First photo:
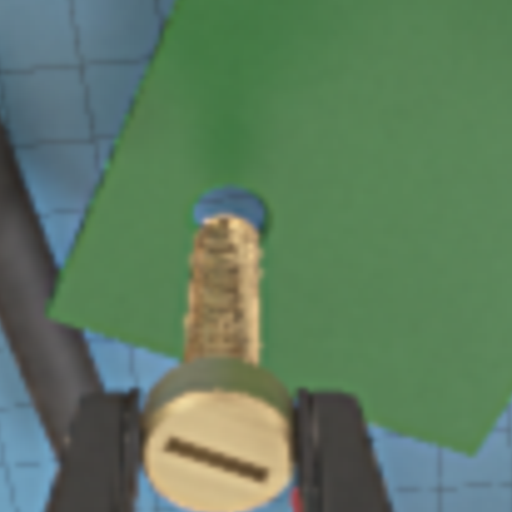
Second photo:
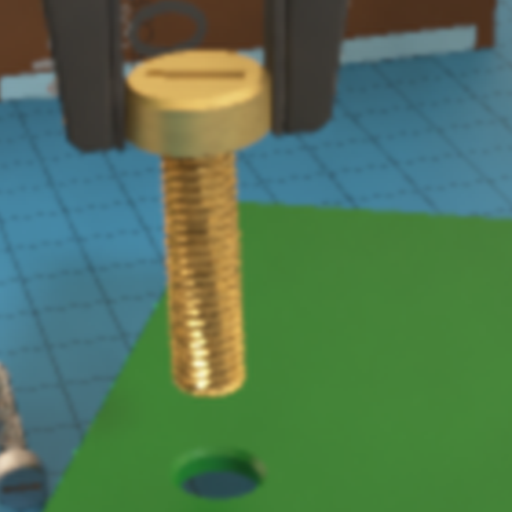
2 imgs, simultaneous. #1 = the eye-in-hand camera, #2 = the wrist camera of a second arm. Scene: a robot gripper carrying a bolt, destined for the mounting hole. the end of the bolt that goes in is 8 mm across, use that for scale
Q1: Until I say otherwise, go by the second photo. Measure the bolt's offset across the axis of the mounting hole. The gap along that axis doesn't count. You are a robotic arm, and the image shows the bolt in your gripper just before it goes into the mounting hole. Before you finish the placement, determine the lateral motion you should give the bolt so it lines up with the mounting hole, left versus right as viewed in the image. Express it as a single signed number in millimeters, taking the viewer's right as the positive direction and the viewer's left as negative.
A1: +1 mm
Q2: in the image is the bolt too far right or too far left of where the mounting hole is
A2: too far left
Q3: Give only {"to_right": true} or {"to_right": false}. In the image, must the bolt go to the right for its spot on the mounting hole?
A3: {"to_right": true}
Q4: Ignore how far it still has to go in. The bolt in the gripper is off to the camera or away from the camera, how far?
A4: Away from the camera, 3 mm.
